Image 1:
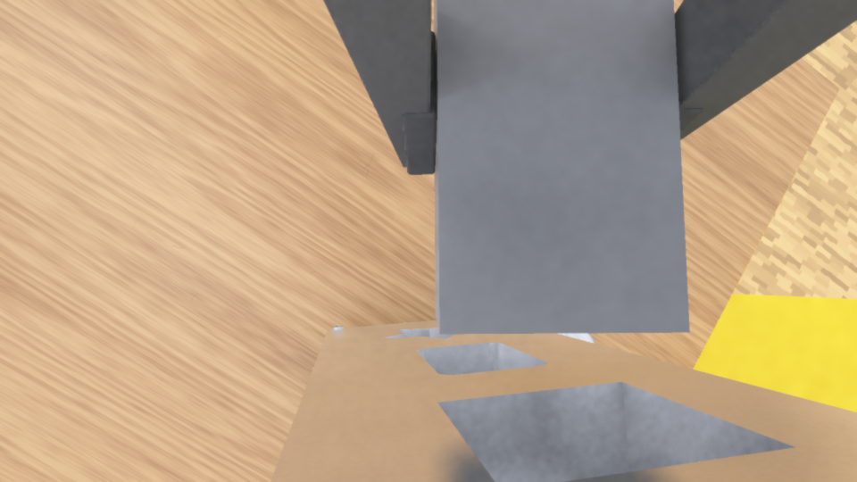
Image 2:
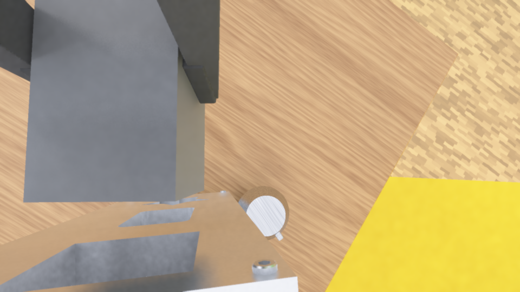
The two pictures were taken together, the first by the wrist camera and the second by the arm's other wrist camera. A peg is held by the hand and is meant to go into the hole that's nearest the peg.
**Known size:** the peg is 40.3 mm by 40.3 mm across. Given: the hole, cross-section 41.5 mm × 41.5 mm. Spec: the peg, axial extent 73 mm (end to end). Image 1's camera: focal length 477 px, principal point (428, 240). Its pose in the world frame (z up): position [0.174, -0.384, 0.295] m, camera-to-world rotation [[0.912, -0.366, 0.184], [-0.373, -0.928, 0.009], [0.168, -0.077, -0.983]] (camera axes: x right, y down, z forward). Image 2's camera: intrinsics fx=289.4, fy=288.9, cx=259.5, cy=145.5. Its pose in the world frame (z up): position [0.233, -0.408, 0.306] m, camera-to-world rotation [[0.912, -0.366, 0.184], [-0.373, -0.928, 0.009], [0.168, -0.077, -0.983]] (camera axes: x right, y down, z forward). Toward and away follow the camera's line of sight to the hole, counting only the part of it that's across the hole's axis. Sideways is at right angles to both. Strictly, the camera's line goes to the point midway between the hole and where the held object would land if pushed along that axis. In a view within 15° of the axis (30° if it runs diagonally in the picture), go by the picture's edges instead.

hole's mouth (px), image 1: (579, 420)
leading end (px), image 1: (536, 322)
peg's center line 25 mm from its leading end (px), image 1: (533, 200)
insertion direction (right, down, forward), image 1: [0.06, 1.00, -0.07]
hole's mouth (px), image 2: (121, 254)
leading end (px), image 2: (132, 195)
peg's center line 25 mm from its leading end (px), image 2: (134, 121)
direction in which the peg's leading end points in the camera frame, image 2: [0.01, 1.00, -0.08]
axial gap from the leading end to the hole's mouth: 15.3 mm
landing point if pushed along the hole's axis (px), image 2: (134, 241)
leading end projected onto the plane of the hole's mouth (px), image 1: (542, 398)
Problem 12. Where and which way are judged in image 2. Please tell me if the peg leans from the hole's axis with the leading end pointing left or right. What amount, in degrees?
3° left
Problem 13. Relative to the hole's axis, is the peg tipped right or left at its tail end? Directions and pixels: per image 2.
right
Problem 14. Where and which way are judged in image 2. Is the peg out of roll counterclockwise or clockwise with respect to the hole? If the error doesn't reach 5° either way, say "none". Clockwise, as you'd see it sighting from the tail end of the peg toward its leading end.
clockwise
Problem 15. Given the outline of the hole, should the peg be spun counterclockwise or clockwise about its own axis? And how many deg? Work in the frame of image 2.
10° counterclockwise
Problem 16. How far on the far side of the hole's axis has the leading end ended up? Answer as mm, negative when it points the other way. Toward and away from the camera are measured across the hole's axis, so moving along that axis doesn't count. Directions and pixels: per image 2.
14.4
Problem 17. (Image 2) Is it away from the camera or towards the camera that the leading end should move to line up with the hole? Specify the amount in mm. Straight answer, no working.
14.4 mm towards
